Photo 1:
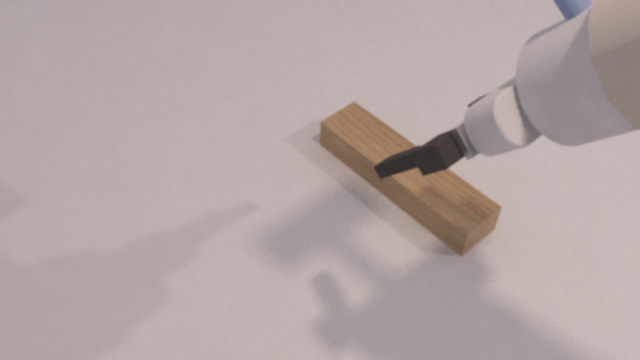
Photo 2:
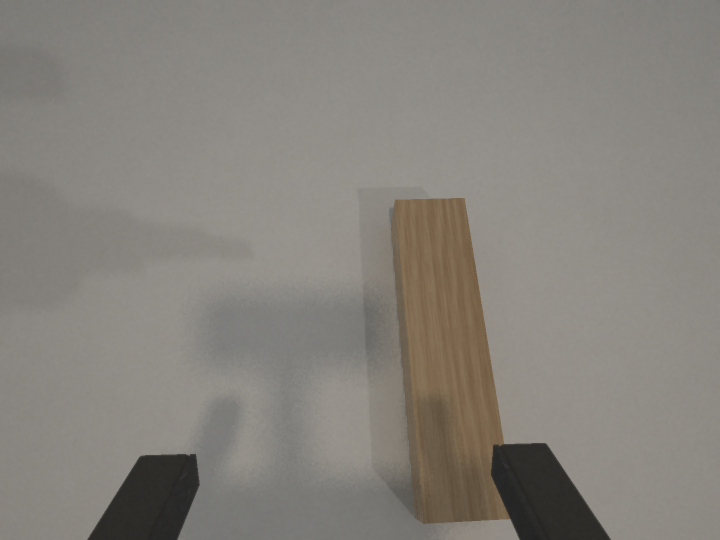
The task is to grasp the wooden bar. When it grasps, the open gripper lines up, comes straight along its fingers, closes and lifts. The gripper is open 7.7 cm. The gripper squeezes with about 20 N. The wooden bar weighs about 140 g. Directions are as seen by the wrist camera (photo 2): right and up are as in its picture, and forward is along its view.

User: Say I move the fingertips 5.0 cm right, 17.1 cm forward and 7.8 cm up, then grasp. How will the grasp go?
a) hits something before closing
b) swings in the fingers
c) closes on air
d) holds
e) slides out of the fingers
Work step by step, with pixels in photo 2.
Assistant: Open fingertips: (372, 228) and (493, 226)
Their height above the table: 2.2 cm
Way in: clear.
The fingers overlap it by 1.4 cm from their tips.
Width at the pads: 4.3 cm
Once gripped, the pads press on it head-on.
Weight: about 140 g
Center of mass: (442, 344)
The pads can hold that.
Answer: d

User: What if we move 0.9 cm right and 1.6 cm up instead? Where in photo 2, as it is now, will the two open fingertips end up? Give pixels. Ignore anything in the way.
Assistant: (233, 407) and (526, 398)

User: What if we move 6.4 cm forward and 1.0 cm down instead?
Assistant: (254, 425) and (446, 420)

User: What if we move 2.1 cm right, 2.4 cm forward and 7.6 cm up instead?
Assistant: (292, 190) and (535, 188)

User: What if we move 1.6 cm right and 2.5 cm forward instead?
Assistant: (278, 434) and (520, 427)

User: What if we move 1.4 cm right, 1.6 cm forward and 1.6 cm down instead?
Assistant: (263, 499) and (522, 490)

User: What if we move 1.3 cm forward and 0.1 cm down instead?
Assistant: (213, 452) and (479, 443)

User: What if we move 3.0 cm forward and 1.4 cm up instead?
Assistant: (230, 385) and (465, 379)

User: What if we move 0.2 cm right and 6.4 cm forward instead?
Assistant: (260, 399) and (452, 394)
